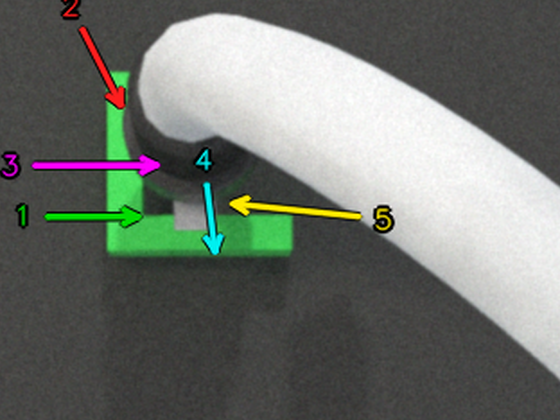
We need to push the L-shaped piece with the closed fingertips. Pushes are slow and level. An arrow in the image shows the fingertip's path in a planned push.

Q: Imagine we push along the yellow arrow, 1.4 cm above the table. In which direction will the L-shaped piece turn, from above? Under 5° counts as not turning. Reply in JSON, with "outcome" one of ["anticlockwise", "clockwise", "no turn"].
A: {"outcome": "no turn"}
